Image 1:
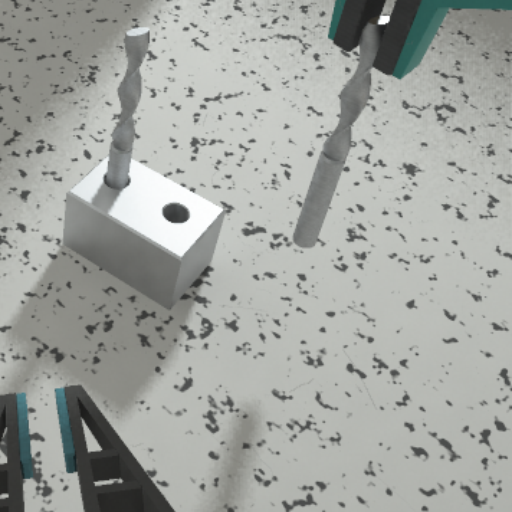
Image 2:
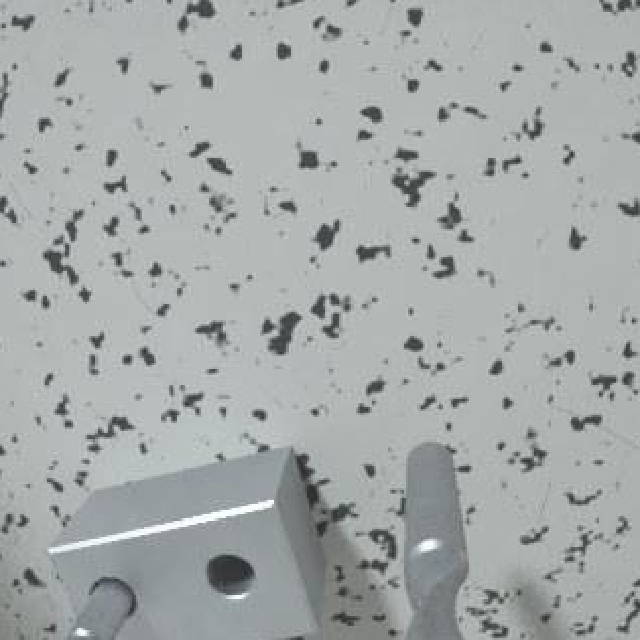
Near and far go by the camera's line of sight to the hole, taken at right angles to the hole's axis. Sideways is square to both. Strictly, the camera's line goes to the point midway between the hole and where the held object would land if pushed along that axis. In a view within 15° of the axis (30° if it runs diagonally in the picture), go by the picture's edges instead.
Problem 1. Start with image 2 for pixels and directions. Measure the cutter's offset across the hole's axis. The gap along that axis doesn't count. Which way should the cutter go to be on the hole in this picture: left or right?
left

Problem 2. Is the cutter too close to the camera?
Yes.

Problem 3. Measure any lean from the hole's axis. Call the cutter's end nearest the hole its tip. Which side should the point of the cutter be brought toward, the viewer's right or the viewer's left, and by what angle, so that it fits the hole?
The viewer's left, 3°

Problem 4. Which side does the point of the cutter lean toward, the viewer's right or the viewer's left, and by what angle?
The viewer's right, 3°
